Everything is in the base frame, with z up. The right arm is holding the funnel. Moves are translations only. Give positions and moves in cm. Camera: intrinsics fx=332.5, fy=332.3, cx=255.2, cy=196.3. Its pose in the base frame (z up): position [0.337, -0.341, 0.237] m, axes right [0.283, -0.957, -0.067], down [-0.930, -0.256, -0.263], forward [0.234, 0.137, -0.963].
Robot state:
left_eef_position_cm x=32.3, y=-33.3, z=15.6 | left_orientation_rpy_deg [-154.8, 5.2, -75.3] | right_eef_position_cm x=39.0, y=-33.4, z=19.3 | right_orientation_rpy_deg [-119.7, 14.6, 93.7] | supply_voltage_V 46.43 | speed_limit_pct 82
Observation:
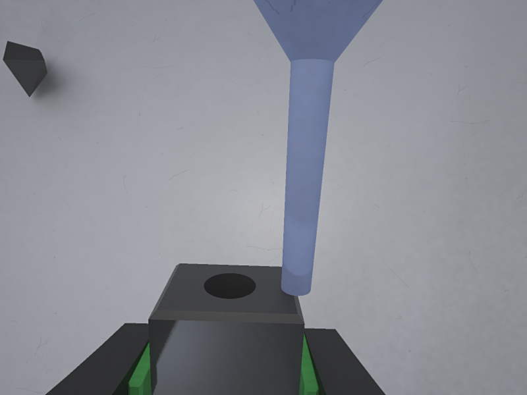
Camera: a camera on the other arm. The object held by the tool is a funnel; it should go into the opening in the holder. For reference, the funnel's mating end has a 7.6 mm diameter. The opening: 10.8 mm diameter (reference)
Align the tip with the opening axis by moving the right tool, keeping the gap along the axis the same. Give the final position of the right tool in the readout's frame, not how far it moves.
x=38.7, y=-32.1, z=19.4
